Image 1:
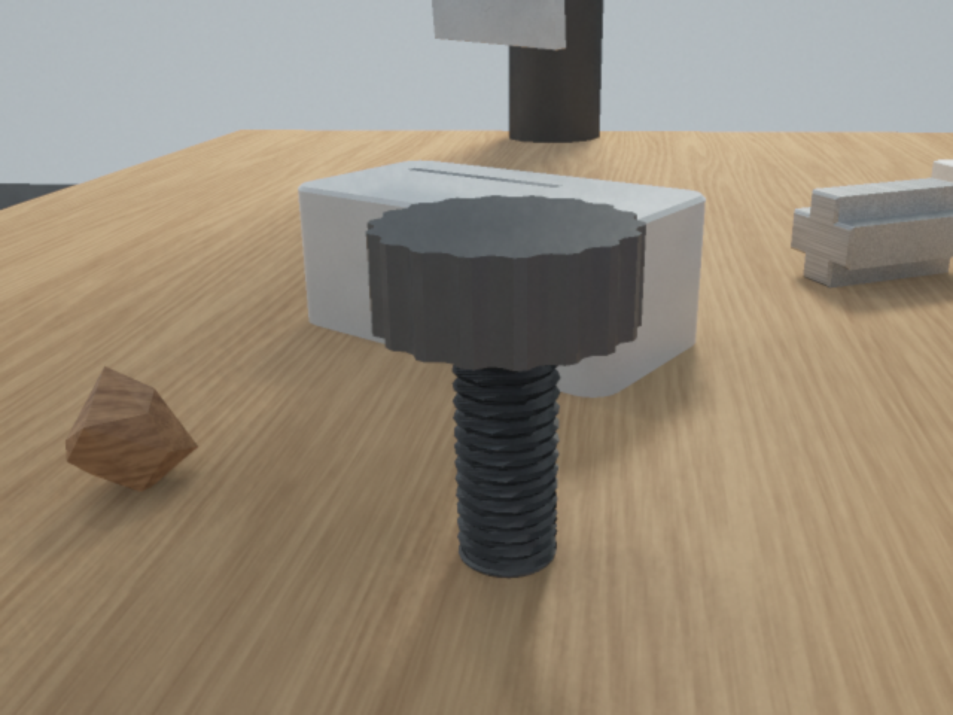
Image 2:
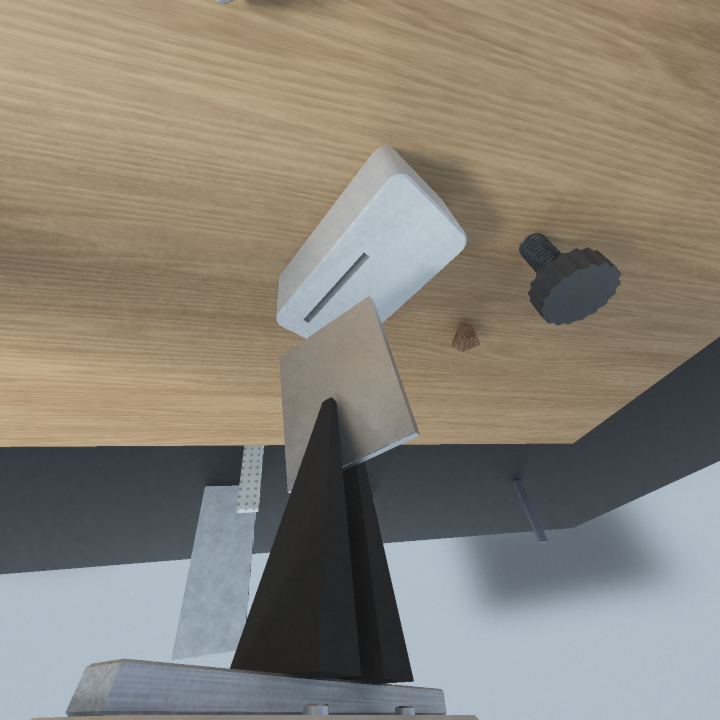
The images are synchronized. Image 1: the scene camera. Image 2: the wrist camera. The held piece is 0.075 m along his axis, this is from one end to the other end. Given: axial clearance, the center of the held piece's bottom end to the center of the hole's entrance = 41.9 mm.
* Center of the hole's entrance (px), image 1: x=480, y=177
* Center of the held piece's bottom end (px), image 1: x=495, y=43
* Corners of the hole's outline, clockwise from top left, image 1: x=406, y=169, x=415, y=167, x=563, y=185, x=555, y=187
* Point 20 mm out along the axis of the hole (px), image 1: x=479, y=115
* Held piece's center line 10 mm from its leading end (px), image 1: x=493, y=10
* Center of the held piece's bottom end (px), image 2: x=323, y=329
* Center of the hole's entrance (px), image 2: x=334, y=290
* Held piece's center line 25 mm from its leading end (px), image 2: x=330, y=366
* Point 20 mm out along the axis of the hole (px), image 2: x=336, y=311
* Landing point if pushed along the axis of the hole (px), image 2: x=320, y=283
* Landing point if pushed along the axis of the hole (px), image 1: x=497, y=172

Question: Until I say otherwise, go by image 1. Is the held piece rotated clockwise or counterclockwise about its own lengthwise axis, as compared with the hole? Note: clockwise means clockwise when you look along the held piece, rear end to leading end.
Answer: Clockwise

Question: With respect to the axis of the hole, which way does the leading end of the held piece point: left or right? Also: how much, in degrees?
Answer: 3.0° right

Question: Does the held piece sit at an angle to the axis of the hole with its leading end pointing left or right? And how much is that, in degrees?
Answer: 3.0° right

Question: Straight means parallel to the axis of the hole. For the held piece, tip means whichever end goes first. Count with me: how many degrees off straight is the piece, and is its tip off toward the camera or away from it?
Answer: 4.8 degrees, away from the camera.

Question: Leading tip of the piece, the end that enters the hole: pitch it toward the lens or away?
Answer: Toward the lens

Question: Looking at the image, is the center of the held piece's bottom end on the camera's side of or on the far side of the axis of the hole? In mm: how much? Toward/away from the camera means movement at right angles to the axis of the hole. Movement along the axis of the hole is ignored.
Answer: 8.2 mm to the far side

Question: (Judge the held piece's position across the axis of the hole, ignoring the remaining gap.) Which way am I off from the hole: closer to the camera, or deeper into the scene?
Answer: Deeper into the scene.

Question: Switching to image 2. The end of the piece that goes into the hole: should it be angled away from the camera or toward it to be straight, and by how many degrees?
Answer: Away from the camera, 3.3°

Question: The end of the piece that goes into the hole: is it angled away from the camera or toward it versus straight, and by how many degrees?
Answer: Toward the camera, 3.3°
